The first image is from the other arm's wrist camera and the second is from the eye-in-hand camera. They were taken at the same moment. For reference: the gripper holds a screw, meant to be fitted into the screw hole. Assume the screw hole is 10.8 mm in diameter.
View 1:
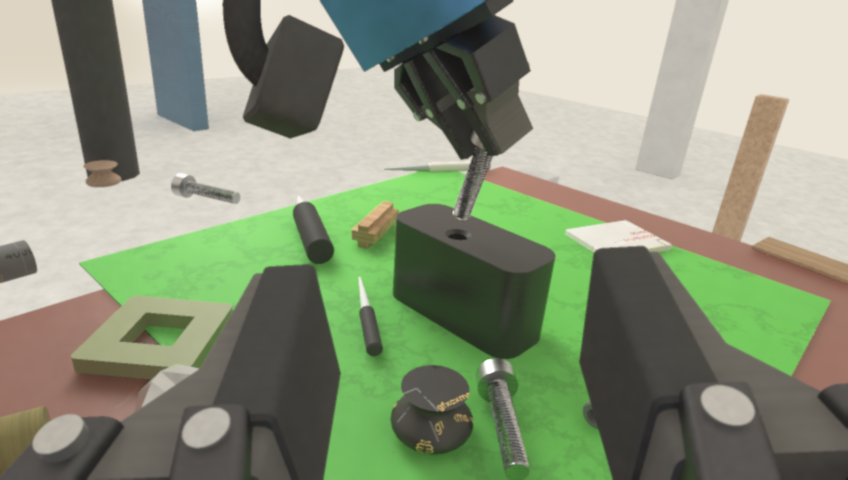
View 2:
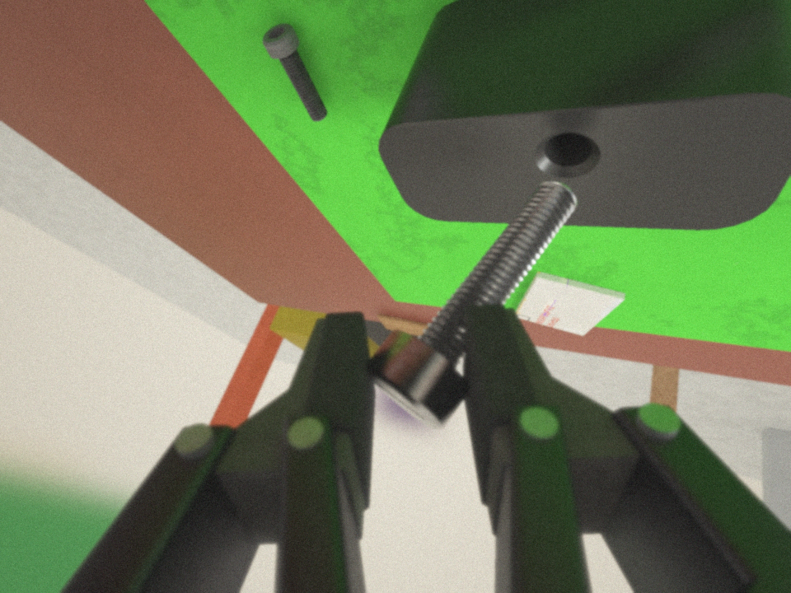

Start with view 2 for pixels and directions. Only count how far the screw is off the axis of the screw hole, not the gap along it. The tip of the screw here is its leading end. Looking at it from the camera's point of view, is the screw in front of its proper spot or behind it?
behind

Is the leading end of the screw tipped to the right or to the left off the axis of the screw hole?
Right

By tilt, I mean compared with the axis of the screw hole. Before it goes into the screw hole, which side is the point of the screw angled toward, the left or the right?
It's angled toward the right.
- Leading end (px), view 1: (461, 214)
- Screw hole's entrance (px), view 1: (457, 234)
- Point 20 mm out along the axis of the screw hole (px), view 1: (461, 200)
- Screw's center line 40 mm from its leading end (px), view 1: (483, 155)
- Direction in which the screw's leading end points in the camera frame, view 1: [-0.23, 0.70, 0.67]
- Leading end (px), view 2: (557, 196)
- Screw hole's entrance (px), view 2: (566, 156)
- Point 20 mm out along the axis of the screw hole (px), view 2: (551, 224)
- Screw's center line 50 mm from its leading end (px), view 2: (426, 365)
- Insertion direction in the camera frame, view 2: [0.31, -0.88, 0.37]
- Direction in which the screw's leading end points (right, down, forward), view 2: [0.62, -0.73, 0.28]
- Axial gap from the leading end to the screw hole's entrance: 11.6 mm
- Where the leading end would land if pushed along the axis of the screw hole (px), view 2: (565, 158)
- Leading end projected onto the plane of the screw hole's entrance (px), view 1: (459, 234)
